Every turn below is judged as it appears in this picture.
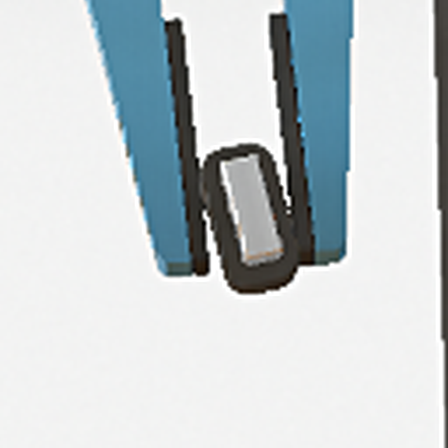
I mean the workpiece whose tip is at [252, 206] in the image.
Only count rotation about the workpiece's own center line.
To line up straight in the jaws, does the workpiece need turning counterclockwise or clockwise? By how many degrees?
clockwise, 9°
